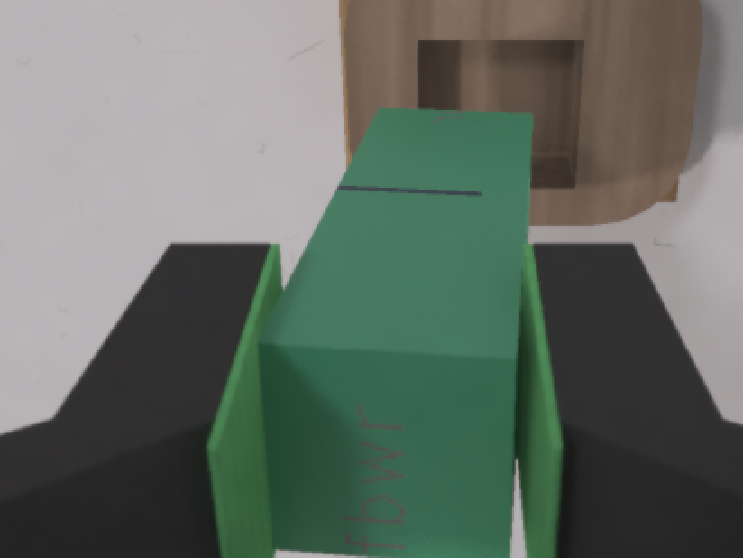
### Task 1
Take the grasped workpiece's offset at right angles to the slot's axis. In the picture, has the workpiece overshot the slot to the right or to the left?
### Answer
It has overshot to the left.
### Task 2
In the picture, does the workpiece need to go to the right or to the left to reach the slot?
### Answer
It needs to go to the right.
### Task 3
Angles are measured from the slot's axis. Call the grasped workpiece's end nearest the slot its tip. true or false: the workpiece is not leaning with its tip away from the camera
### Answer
false
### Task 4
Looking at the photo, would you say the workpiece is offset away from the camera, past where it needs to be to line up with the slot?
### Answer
Yes
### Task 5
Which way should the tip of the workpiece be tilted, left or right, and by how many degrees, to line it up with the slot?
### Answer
Left, 6 degrees
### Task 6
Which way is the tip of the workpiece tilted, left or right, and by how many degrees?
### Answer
Right, 6 degrees
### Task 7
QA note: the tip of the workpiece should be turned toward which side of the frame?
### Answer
Left
